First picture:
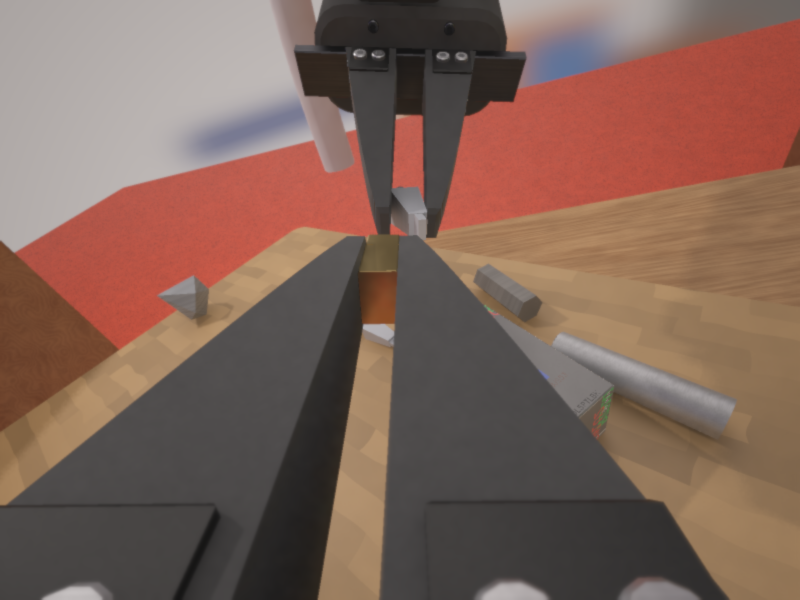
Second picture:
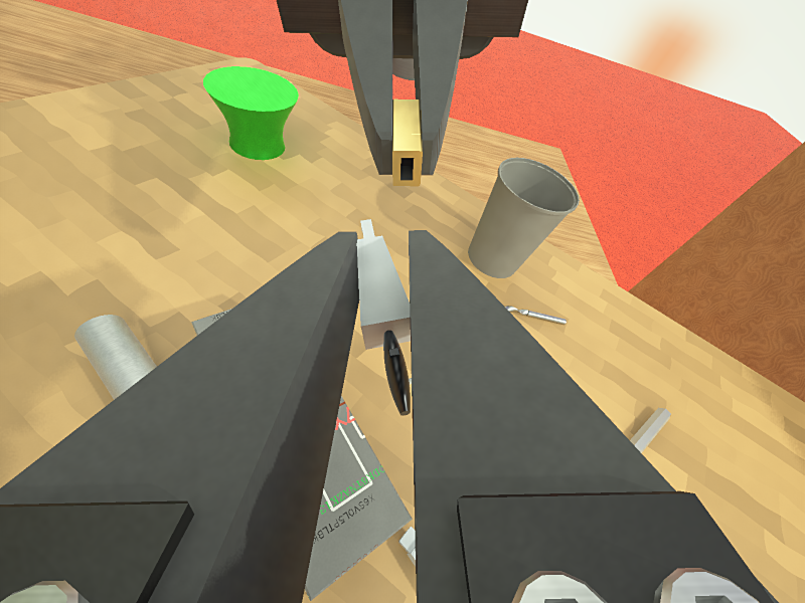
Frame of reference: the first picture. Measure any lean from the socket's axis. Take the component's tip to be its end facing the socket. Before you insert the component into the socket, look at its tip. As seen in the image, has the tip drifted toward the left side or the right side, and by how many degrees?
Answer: The right side, 11 degrees

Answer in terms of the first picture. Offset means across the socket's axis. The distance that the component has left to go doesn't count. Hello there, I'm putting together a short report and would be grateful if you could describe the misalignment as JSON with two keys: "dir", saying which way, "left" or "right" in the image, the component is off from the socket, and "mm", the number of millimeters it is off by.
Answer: {"dir": "right", "mm": 12}

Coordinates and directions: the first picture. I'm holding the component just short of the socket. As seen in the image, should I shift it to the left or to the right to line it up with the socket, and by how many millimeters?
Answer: To the left, 12 mm

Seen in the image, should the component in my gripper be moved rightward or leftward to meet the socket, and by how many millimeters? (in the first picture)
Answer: Leftward, 12 mm
